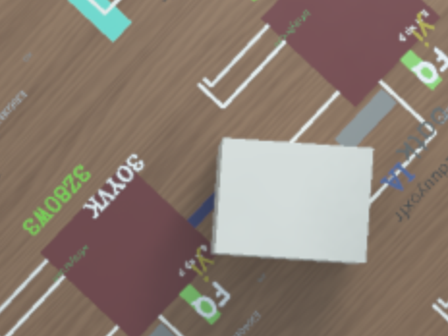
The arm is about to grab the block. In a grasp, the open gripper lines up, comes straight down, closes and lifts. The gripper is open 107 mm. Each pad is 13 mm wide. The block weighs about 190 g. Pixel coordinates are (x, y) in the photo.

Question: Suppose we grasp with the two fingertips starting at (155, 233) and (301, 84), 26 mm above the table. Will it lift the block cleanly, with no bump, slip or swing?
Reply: No
